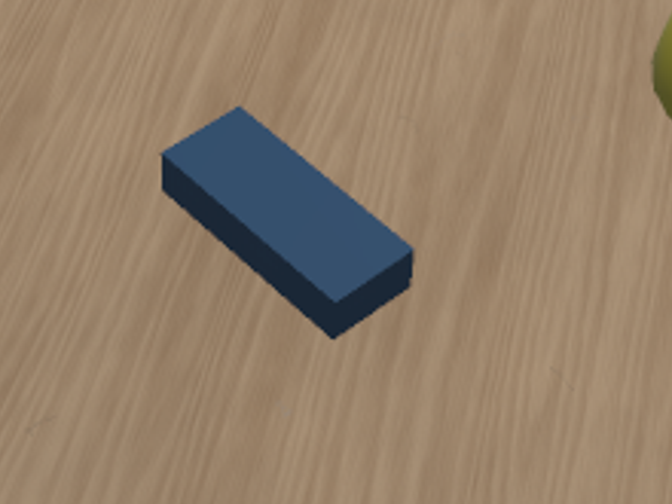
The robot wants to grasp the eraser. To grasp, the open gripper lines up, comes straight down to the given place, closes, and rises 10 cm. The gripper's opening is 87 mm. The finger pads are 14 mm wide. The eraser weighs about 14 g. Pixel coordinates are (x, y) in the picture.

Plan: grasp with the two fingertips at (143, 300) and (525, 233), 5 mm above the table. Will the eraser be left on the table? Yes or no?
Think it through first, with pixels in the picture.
Way in: clear.
The fingers overlap it by 8 mm from their tips.
Width at the pads: 32 mm
Once gripped, the pads press on it head-on.
Weight: about 14 g
Center of mass: (284, 219), 17 mm horizontally from the middle of where it's gripped
The pads can hold that.
Answer: No
